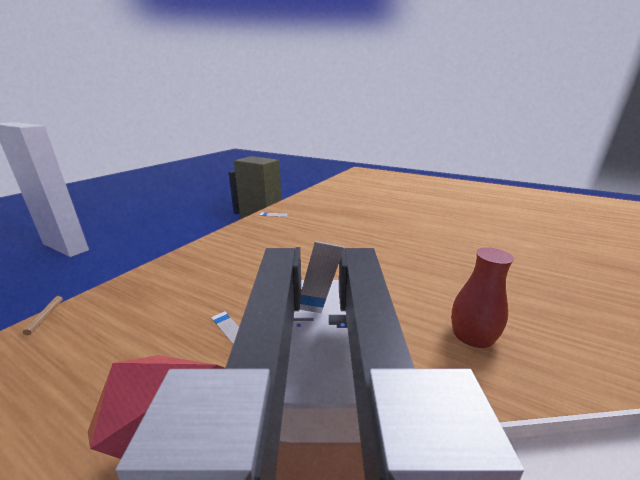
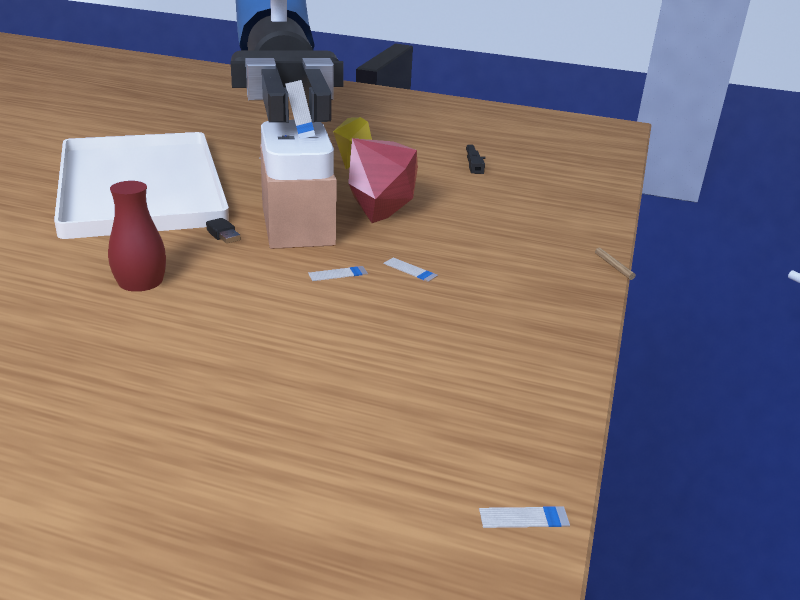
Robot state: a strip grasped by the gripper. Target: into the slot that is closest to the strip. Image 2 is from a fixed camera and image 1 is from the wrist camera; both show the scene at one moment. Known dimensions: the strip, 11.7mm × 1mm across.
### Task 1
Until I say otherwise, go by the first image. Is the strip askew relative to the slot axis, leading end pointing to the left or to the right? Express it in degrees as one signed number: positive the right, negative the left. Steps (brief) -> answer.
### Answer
Leading end at (309, 310)
30 mm back along its center line: (323, 263)
If it were straight, that would be at (307, 252)
The difference has a component of 15.1 px to the right
At about 2.44 px/mm, that's 15.1 / 2.44 = 6.2 mm
Its top leans asin(6.2 / 30) = 12° that way, so its leading end points to the left
Answer: -12

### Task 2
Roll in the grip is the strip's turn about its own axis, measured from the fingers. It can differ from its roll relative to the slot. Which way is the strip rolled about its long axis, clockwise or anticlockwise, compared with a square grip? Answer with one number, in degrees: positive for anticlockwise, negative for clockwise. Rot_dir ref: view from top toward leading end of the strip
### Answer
-1

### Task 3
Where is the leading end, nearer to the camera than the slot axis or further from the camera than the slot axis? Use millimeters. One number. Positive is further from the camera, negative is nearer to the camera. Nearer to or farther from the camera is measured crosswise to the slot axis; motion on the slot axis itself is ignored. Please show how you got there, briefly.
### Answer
The first image: leading end at (309, 310), slot at (299, 319)
The second image: leading end at (307, 137), slot at (312, 137)
Let g be the gap along the axis, d the offset away from the first image's camera, and s the offset to the right in the first image
s ≈ 4.5 mm
In the first image it looks 3.7 mm out along the axis: 0.77 g + 0.64 d - 0.01 s = 3.7
In the second image it looks -0.1 mm out along the axis: 0.95 g - 0.32 d - 0.06 s = -0.1
Solving: g = 1.5 mm, d = 4.0 mm
Answer: 4.0

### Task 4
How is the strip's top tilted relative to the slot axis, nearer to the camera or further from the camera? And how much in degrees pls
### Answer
13° nearer

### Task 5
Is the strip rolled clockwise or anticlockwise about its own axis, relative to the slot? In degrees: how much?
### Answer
0°
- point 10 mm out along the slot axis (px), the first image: (298, 301)
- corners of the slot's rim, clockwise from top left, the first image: (285, 318), (313, 318), (313, 320), (285, 320)
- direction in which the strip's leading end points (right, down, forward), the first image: [-0.22, 0.77, 0.60]
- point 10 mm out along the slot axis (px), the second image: (312, 124)
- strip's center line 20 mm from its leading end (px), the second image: (300, 109)
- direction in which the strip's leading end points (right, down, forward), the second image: [0.21, 0.91, 0.35]
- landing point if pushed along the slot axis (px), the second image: (307, 139)
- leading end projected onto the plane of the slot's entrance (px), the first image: (309, 313)
